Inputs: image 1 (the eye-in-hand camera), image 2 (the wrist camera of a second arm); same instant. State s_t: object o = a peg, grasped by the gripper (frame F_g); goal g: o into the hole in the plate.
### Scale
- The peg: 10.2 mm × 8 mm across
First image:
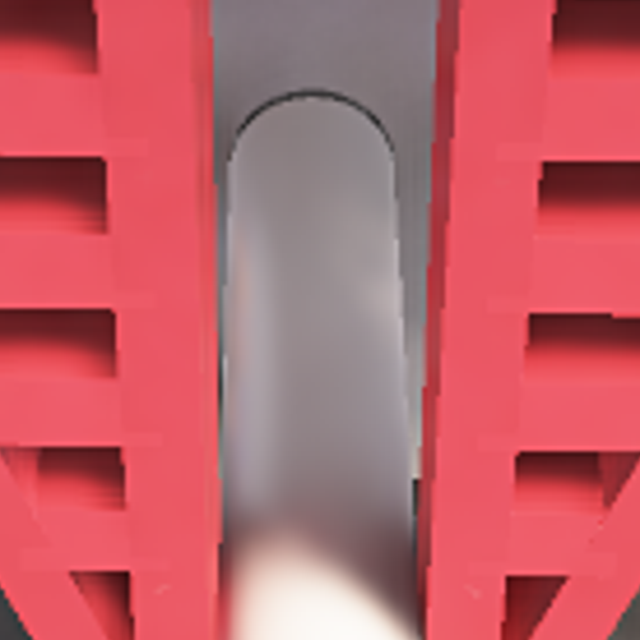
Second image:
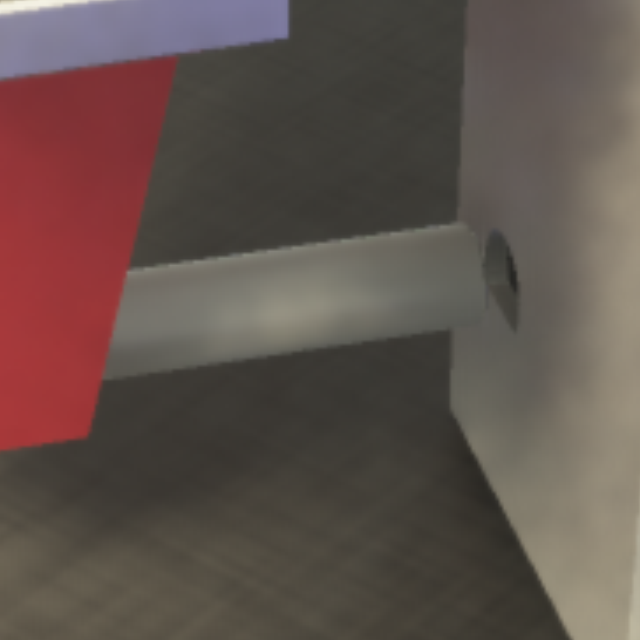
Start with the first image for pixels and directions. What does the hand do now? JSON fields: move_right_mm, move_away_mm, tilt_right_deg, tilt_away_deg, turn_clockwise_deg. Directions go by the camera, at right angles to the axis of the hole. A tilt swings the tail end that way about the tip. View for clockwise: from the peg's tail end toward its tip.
{"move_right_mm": 0.0, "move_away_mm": 1.5, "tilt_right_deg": -1, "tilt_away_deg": 1, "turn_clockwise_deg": -1}
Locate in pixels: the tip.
(311, 170)
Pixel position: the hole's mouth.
(312, 165)
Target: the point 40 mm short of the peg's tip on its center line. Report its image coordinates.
(316, 553)
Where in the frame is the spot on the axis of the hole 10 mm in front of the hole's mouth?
(311, 248)
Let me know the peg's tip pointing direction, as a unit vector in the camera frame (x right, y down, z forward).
[-0.01, -0.68, 0.74]
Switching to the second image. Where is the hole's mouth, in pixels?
(502, 283)
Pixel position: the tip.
(471, 275)
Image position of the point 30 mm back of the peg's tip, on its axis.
(167, 319)
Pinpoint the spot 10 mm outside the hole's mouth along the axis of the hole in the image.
(402, 298)
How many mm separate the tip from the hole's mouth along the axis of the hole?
3.2 mm
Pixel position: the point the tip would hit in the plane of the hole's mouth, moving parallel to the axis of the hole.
(502, 270)
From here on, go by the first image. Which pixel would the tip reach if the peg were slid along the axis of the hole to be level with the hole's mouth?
(312, 144)
